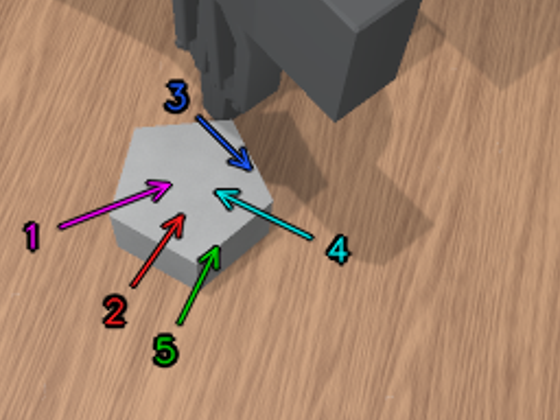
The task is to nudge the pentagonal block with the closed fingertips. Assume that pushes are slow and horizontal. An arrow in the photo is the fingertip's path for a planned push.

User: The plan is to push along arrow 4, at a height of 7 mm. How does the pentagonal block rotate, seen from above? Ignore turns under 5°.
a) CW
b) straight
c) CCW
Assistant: c
